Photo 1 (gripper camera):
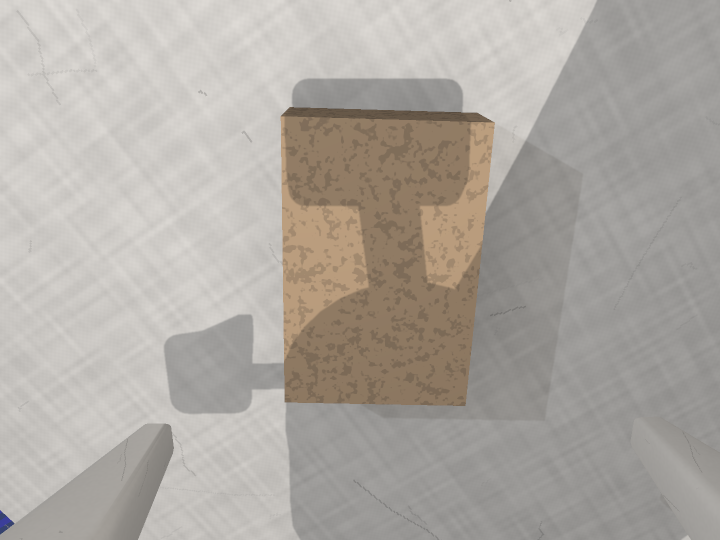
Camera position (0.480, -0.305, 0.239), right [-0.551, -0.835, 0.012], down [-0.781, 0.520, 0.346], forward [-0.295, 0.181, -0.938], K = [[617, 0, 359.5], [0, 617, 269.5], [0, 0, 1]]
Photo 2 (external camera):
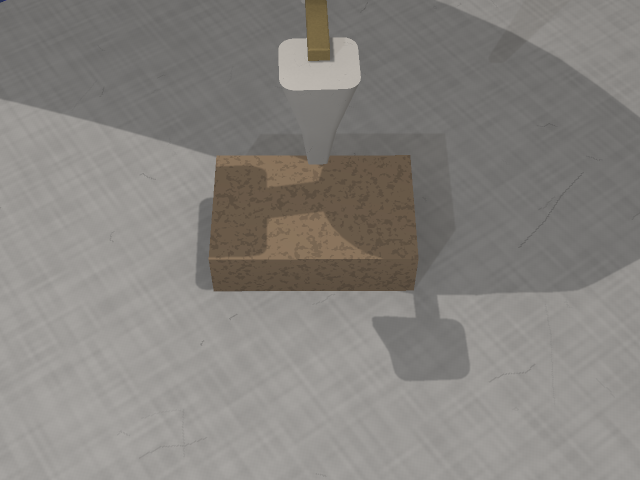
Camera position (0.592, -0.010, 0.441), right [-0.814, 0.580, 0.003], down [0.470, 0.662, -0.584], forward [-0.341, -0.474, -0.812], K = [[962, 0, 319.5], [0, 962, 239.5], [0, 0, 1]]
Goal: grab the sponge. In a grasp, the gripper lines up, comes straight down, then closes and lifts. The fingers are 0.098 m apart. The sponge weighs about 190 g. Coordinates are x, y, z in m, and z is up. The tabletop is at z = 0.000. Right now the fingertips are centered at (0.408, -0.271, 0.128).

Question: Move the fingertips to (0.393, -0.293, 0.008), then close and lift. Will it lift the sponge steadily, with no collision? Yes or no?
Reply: No

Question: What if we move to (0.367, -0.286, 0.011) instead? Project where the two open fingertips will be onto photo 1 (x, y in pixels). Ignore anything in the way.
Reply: (344, 318) and (585, 315)

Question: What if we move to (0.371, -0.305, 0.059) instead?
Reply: (386, 340) and (686, 336)

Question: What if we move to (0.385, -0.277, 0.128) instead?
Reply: (261, 496) and (702, 489)

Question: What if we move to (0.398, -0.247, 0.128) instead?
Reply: (120, 518) and (556, 512)

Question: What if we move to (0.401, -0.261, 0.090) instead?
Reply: (198, 392) and (553, 387)

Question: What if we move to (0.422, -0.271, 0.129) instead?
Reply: (128, 396) and (608, 390)
